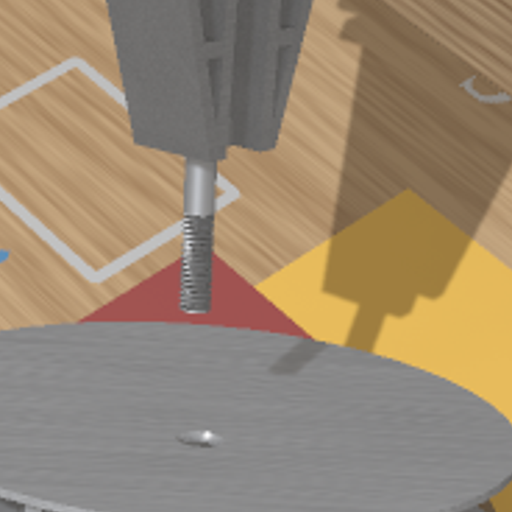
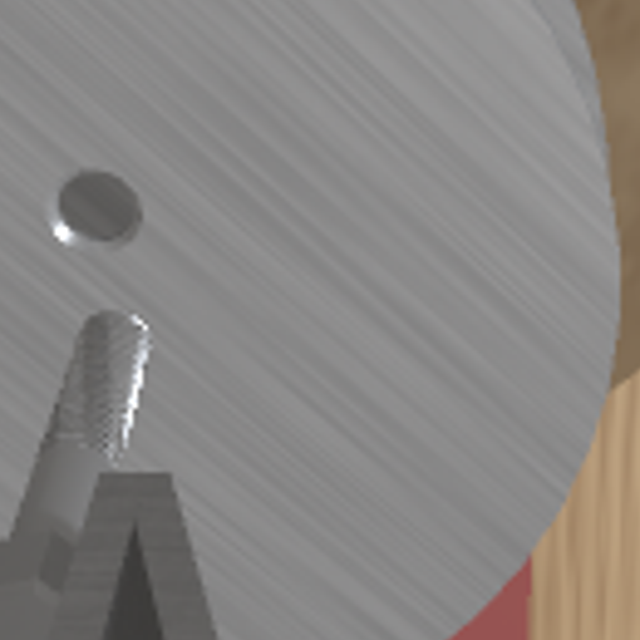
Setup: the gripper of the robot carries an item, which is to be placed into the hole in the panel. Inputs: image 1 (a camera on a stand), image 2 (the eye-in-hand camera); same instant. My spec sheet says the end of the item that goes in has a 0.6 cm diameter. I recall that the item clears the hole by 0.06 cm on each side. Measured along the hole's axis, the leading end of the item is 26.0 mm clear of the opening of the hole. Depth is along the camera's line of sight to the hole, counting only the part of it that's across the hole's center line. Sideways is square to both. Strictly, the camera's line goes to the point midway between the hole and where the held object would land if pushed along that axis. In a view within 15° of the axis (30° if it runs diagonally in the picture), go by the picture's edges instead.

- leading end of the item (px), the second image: (116, 339)
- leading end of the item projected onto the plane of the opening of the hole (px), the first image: (188, 450)
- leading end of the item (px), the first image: (194, 309)
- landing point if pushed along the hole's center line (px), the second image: (165, 183)
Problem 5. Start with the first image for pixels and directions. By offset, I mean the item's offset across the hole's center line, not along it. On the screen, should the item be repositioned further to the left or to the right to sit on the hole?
It should be repositioned further to the right.
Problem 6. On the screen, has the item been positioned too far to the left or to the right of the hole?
It has been positioned too far to the left.
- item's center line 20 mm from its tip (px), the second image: (67, 494)
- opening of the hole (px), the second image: (94, 212)
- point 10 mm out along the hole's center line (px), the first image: (201, 385)
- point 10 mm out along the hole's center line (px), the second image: (73, 267)
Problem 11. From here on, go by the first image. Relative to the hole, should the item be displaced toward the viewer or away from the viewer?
Away from the viewer
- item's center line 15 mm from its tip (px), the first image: (198, 227)
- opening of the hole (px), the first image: (199, 439)
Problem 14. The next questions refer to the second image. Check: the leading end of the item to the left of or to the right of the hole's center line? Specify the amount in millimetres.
5.3 mm right
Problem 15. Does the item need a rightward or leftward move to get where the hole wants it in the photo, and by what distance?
Leftward, 5.3 mm
